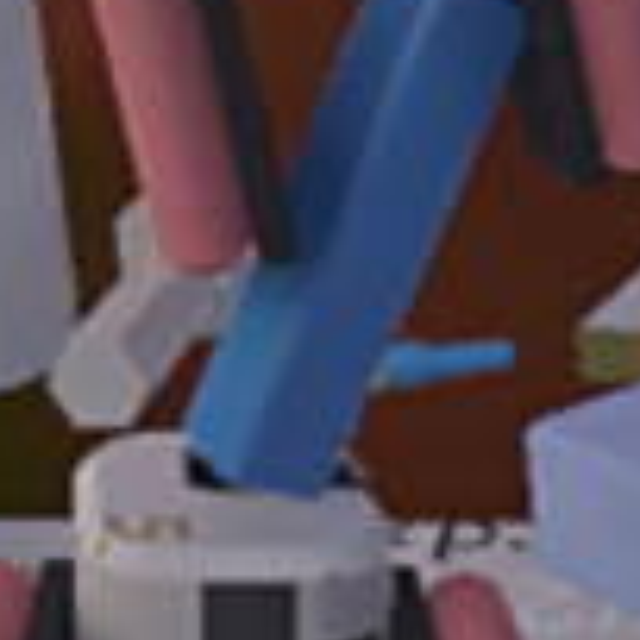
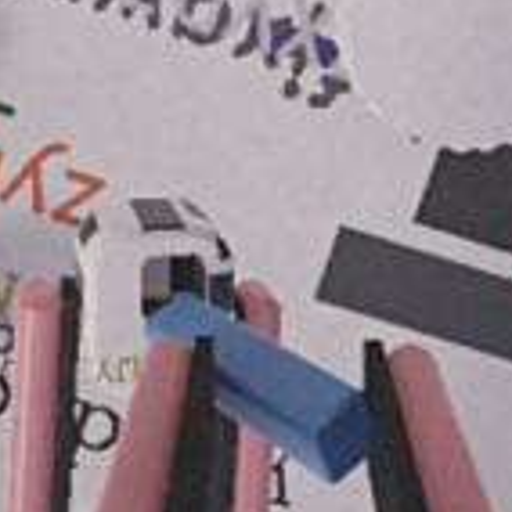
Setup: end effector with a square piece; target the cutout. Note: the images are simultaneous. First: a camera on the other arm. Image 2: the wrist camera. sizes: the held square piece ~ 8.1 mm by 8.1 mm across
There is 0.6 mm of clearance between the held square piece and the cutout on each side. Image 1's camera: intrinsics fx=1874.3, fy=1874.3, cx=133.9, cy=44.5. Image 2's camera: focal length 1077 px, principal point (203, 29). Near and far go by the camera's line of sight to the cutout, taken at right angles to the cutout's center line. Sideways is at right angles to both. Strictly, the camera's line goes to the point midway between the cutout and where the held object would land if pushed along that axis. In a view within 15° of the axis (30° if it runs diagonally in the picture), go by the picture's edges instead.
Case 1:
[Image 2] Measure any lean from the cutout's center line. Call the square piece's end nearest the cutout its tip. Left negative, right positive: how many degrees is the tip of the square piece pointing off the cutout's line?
-19°

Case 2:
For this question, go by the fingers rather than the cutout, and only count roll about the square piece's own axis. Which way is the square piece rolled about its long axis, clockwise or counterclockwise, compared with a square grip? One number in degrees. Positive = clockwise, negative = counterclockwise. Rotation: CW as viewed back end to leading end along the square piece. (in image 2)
-24

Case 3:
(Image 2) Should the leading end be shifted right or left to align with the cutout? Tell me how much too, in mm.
right, 2.4 mm

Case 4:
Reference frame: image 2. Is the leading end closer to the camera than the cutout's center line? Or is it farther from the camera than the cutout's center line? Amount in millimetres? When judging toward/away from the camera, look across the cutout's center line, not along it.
farther, 4.3 mm

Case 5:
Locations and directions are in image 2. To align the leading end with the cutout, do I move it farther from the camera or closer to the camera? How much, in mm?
closer, 4.3 mm

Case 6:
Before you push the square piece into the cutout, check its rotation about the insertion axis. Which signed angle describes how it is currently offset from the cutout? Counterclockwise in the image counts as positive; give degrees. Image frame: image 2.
+24°

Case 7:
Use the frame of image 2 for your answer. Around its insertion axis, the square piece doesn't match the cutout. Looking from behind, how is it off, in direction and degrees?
Counter-clockwise by 24°

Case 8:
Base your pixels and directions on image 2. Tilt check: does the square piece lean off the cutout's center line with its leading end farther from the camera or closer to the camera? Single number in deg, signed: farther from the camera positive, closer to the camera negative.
-10
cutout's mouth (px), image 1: (248, 466)
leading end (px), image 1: (249, 467)
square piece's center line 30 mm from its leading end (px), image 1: (428, 53)
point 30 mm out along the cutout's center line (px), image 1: (255, 36)
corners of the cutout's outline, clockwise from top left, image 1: (177, 442), (307, 442), (324, 491), (185, 492)
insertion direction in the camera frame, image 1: [-0.01, 0.99, 0.14]
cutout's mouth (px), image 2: (174, 288)
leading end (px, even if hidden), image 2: (173, 329)
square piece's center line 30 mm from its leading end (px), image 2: (315, 418)
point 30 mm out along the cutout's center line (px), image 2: (220, 381)
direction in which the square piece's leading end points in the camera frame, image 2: [-0.54, -0.09, 0.84]
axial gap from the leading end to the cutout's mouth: 1.8 mm
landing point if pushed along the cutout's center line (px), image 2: (171, 324)
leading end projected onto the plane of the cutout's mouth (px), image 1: (249, 493)
